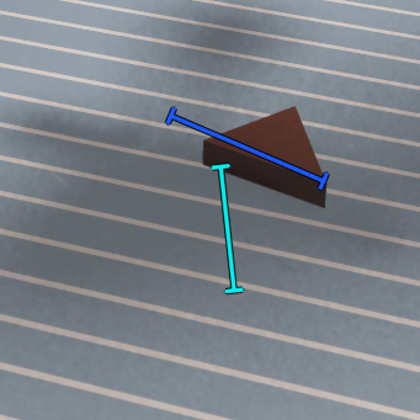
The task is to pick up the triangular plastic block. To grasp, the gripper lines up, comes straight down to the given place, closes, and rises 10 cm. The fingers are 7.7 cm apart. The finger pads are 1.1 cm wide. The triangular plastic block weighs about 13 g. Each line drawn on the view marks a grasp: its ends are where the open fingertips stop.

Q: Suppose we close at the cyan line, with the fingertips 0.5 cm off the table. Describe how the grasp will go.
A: A finger hits the triangular plastic block on the way in.
